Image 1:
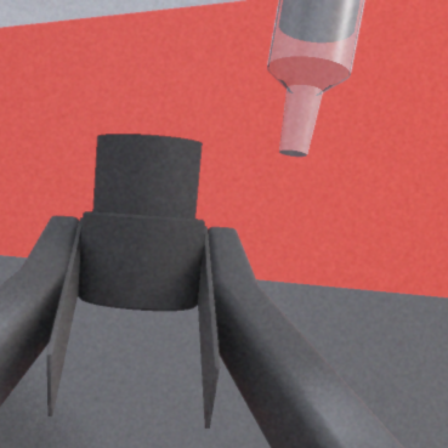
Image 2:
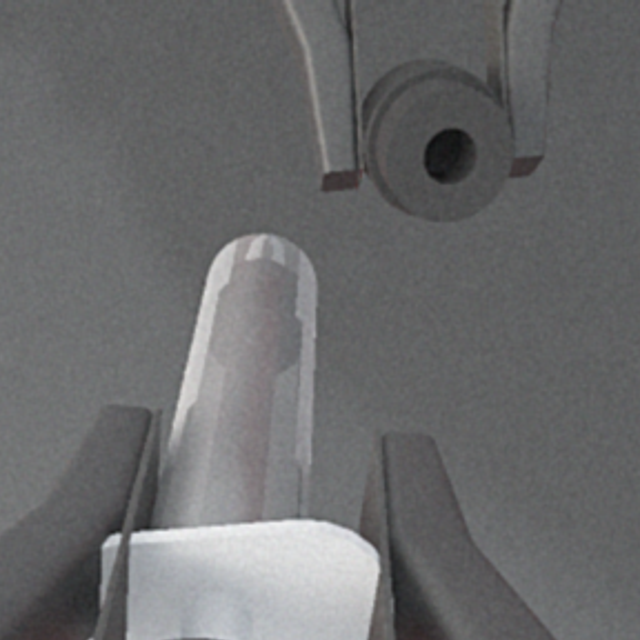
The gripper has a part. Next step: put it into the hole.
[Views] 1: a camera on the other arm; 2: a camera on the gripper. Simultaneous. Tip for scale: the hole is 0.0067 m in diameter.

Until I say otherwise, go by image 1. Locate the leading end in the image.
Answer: x=293, y=153
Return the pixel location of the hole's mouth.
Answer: x=149, y=140
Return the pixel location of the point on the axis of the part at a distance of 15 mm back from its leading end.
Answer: x=310, y=59
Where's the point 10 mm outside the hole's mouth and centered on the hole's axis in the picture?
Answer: x=154, y=69
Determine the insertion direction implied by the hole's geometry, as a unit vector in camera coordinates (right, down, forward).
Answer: [-0.07, 0.97, 0.22]
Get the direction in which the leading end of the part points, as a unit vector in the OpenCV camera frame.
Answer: [-0.16, 0.98, 0.11]
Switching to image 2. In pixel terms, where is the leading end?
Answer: x=266, y=253
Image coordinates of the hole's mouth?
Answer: x=449, y=156
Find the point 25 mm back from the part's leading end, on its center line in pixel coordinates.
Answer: x=256, y=326
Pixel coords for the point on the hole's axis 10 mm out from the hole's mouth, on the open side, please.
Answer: x=464, y=168
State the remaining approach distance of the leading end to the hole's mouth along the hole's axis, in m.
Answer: 0.0004 m
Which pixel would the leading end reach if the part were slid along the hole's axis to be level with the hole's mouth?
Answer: x=266, y=252
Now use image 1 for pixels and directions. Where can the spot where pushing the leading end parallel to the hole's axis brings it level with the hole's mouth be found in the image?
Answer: x=292, y=156
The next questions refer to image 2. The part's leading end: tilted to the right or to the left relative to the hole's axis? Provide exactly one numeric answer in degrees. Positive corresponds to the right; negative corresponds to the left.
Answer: +5
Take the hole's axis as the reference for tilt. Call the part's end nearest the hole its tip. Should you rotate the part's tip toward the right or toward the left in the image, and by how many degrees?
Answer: Toward the left, 5°
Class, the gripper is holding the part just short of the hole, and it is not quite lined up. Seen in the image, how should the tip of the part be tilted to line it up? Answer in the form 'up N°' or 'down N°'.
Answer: down 7°
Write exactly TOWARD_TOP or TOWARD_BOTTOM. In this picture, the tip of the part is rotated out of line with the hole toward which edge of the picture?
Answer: TOWARD_TOP
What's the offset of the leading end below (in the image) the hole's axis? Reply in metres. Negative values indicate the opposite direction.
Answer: +0.0116
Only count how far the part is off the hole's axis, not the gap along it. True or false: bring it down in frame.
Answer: False
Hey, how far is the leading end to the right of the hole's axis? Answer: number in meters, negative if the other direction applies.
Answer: -0.0228
